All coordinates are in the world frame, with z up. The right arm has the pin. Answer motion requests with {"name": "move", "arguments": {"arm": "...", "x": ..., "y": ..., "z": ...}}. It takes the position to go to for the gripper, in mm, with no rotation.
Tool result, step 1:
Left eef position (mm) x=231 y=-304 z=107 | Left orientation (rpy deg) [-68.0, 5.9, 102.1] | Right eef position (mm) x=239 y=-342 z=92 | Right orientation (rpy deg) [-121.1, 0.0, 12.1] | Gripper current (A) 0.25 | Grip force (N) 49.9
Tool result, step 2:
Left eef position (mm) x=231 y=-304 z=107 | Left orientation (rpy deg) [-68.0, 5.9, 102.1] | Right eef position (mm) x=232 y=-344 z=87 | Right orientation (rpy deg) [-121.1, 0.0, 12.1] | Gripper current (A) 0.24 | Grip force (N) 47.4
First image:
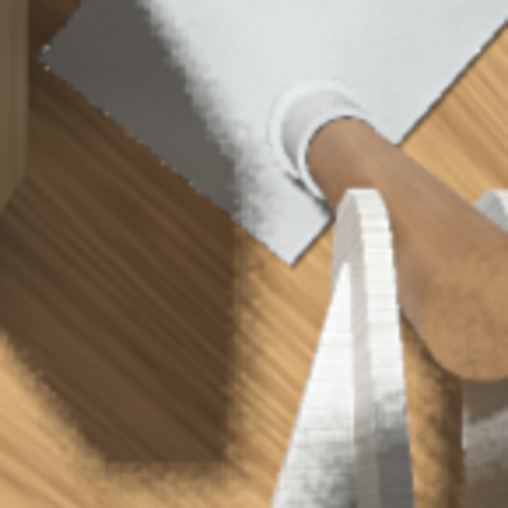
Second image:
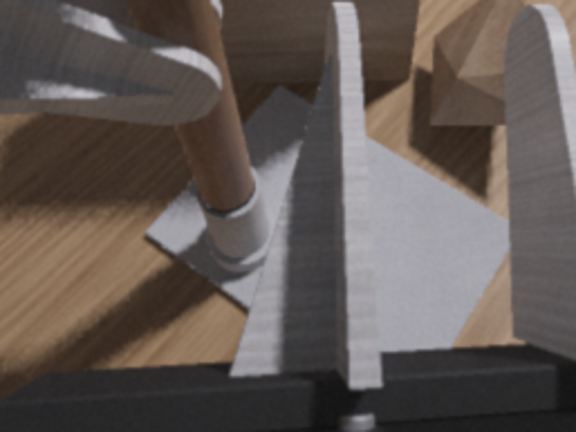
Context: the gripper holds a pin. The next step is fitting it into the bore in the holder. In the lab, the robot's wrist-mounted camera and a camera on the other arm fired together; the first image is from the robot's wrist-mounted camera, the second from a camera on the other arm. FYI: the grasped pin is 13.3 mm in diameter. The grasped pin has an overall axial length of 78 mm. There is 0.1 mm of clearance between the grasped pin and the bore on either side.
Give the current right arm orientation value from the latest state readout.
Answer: [-121.1, 0.0, 12.1]
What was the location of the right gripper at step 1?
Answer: x=239 y=-342 z=92
